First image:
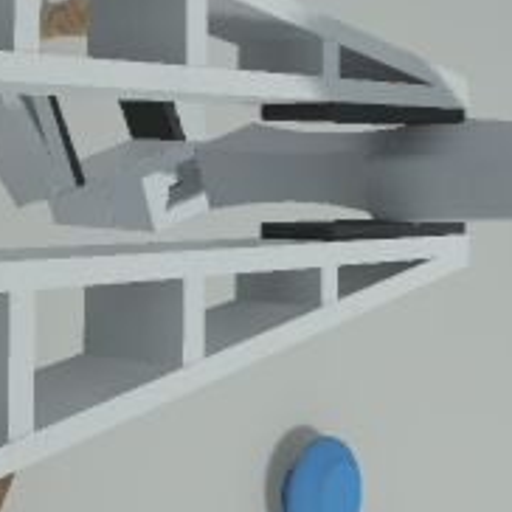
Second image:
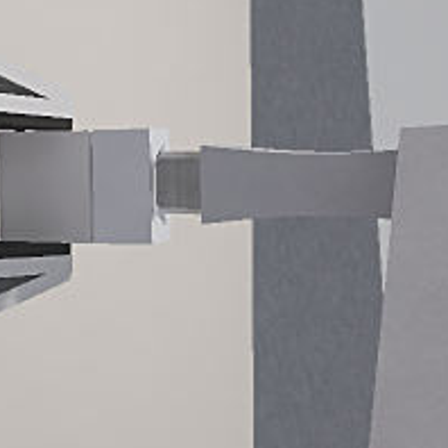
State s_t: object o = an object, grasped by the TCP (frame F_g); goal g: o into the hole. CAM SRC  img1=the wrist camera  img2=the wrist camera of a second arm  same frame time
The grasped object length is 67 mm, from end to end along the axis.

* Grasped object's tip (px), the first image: (195, 164)
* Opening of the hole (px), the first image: (194, 185)
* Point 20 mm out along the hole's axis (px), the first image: (296, 188)
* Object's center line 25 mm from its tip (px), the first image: (324, 167)
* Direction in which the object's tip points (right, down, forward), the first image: [-0.73, 0.02, 0.68]
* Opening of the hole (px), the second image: (160, 185)
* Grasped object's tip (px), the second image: (157, 183)
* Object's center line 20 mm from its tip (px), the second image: (304, 183)
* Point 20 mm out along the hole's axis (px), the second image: (304, 185)
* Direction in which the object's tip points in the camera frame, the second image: [-0.90, 0.01, 0.44]
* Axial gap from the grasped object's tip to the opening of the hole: 0.6 mm
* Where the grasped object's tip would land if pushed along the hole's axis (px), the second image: (153, 183)
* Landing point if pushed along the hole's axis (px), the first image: (192, 164)
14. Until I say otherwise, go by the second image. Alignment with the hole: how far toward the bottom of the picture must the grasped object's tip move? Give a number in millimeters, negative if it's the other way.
0.3
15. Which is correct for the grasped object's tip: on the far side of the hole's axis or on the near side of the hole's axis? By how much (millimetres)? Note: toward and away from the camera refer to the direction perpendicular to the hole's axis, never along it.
2.7 mm to the near side
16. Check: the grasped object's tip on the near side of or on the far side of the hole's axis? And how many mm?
2.7 mm to the near side
